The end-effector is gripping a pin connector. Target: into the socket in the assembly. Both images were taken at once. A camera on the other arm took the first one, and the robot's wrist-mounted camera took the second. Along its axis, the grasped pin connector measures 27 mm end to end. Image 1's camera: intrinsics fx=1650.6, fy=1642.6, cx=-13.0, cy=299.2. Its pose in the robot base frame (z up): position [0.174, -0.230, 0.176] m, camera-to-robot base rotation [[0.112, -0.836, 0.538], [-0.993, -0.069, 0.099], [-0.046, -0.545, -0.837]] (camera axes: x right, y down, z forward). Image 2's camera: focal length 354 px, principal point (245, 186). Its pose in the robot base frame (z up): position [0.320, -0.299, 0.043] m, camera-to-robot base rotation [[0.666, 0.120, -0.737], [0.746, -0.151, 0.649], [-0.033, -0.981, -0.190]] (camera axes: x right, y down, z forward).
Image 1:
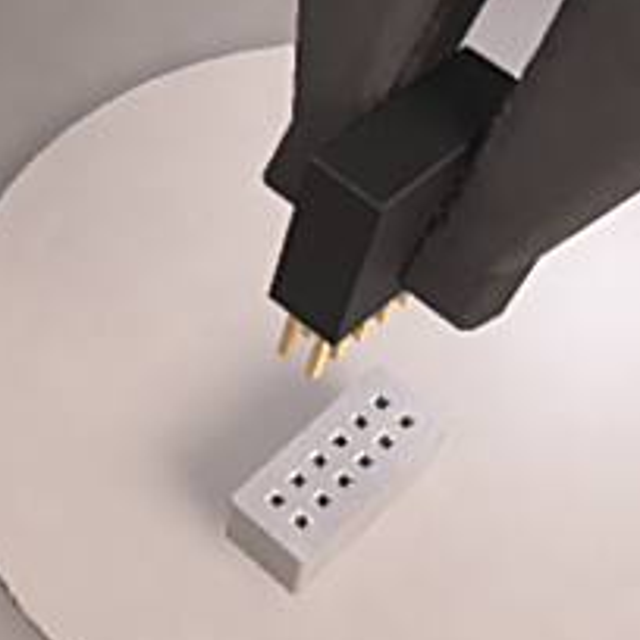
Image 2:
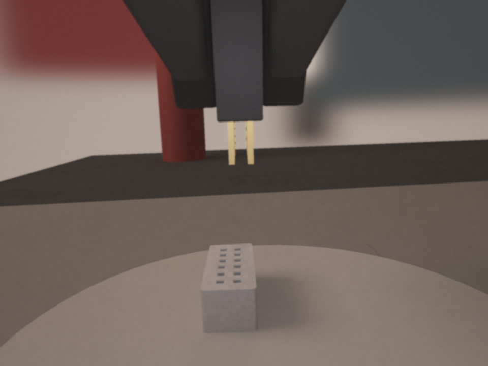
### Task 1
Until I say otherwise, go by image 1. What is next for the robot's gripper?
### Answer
Swing the pin connector's upper end 3° left and 7° toward the camera, pivoting on its lower end. Move the pin connector 2.6 mm right and 2.3 mm toward the camera. Then push it straight in.
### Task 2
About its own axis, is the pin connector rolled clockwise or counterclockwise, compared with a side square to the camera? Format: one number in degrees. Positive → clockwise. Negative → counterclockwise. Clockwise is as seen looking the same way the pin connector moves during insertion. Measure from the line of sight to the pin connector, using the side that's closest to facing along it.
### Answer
24
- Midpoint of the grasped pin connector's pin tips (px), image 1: (355, 316)
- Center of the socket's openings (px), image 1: (342, 460)
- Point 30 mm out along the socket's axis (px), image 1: (384, 314)
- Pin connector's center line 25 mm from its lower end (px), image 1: (419, 141)
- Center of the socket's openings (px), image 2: (229, 263)
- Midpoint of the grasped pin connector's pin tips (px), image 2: (241, 152)
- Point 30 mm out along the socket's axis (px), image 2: (224, 128)
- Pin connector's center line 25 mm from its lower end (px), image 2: (237, 21)
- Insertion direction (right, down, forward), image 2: [0.03, 0.98, 0.19]
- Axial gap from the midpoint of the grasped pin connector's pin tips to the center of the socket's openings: 24.9 mm
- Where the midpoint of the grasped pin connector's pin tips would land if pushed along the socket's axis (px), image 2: (245, 264)
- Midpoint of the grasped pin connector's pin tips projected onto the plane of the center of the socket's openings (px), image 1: (323, 436)
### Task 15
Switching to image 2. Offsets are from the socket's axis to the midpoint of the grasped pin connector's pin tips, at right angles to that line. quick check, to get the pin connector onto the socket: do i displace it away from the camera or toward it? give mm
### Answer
away from the camera, 0.9 mm
